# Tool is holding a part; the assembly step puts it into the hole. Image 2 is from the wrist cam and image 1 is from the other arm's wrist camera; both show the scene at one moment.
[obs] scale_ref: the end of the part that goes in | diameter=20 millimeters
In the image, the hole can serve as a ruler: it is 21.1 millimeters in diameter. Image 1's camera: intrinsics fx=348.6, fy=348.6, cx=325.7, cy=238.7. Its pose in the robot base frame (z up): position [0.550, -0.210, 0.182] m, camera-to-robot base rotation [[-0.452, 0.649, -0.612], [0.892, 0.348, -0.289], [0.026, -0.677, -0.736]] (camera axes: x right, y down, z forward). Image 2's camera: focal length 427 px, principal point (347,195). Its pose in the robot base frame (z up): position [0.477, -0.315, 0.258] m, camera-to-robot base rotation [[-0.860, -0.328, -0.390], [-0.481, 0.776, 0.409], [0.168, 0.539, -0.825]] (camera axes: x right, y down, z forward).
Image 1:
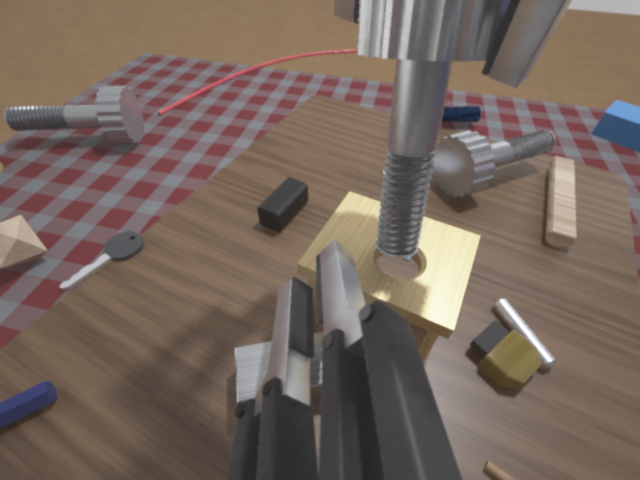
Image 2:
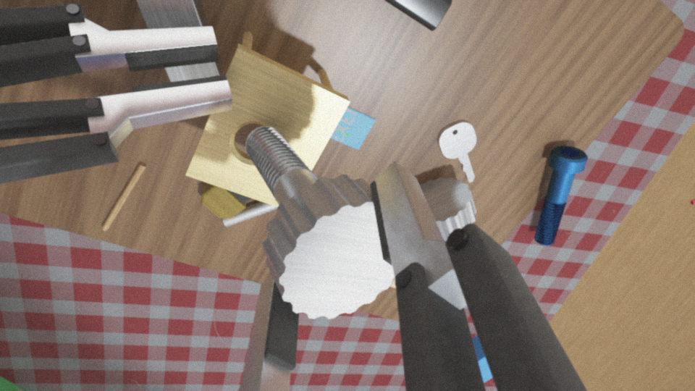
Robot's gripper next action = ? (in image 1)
Swing the part's back end 6 deg right and 15 deg toward the camera, pivoting on its tip. Shift the part 2.9 mm right and 3.9 mm toward the camera. Then push it straight in.
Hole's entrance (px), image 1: (400,258)
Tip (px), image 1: (396,247)
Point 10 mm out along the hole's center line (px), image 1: (404,244)
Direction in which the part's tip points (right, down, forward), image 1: [-0.02, 0.85, 0.52]
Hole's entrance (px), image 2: (254,144)
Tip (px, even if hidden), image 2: (263,143)
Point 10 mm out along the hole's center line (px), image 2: (254,153)
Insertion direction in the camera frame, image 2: [-0.17, -0.54, 0.83]
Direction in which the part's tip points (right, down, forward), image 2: [-0.43, -0.50, 0.75]
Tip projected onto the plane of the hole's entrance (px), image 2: (263,141)
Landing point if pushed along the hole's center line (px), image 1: (395,251)

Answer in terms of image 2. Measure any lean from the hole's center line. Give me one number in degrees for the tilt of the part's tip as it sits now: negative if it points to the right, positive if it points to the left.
+16°

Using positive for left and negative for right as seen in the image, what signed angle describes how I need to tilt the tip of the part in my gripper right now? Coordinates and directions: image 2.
-16°

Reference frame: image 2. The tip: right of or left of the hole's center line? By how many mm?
Right, 4.5 mm
